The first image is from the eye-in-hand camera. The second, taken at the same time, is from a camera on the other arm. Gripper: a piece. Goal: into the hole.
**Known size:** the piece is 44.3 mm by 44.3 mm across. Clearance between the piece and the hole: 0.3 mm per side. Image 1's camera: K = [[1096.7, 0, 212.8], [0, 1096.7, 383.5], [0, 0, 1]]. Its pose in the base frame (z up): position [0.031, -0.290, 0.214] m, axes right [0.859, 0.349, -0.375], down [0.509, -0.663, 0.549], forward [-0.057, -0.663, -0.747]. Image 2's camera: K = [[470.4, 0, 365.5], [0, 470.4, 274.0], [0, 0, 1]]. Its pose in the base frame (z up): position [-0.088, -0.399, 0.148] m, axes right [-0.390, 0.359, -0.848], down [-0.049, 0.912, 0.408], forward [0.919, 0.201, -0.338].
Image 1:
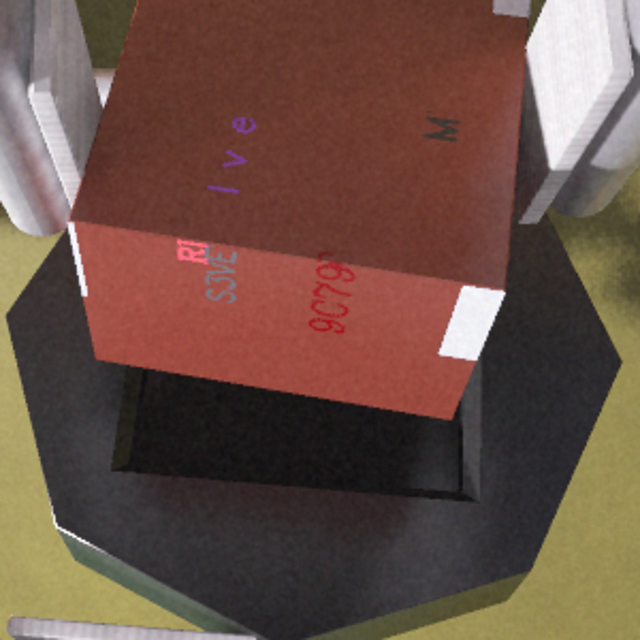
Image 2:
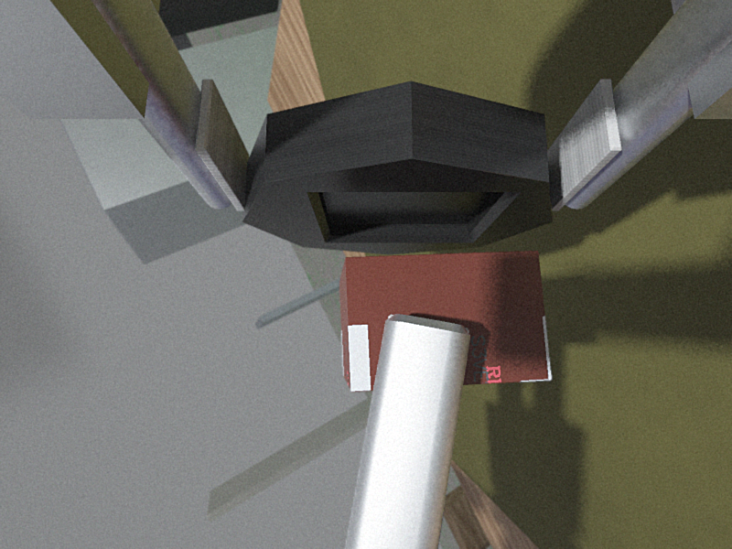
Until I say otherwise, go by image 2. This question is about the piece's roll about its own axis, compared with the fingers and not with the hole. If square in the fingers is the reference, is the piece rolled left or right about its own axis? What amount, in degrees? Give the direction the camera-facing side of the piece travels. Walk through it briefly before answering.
Across its leading end, its midline runs from (341, 271) to (502, 265)
Square in the fingers, that would run from (342, 273) to (507, 262)
So it's rolled about 12° right
Answer: Right, 12°

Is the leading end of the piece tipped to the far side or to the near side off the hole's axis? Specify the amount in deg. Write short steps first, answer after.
If it were straight, the piece would be seen about 80° from end-on
It's seen about 82° from end-on
Its rear end leans 82 - 80 = 2° to the far side, so its leading end points to the near side
Answer: Near side, 2°

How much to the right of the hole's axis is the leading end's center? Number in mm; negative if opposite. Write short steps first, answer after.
Leading end at (423, 268), hole at (405, 222)
Gap along the axis ≈ 13.5 mm
Pushed straight in, it lands at (422, 220)
Its miss has a component of 17.2 px right
Scale that way ≈ 3.62 px/mm
Offset = 17.2 / 3.62 = 4.8 mm
Answer: 4.8

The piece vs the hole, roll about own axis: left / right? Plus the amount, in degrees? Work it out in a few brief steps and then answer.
Across its leading end, its midline runs from (341, 271) to (502, 265)
Matched to the hole, that would run from (341, 272) to (504, 264)
So it's rolled about 5° right
Answer: Right, 5°

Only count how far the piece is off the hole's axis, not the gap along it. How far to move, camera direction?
1.2 mm away from the camera.

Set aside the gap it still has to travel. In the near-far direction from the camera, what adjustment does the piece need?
Move it farther from the camera.

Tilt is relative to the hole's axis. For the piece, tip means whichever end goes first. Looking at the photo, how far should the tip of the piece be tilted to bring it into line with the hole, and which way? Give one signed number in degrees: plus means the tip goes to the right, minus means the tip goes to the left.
3°

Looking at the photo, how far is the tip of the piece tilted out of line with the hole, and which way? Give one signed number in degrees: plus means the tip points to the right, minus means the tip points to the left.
-3°
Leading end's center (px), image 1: (299, 244)
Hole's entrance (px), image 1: (305, 324)
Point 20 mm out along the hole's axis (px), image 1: (310, 248)
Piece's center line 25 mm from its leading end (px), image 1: (313, 115)
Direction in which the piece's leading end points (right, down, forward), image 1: [0.01, 0.47, 0.88]
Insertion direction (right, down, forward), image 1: [0.05, 0.42, 0.90]
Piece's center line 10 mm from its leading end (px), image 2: (425, 305)
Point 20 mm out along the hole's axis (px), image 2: (406, 293)
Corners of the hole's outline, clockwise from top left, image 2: (316, 195), (509, 195), (468, 241), (330, 241)
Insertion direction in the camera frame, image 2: [0.00, -0.99, 0.17]
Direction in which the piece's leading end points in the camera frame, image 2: [-0.05, -0.99, 0.14]
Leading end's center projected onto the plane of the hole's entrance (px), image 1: (296, 294)
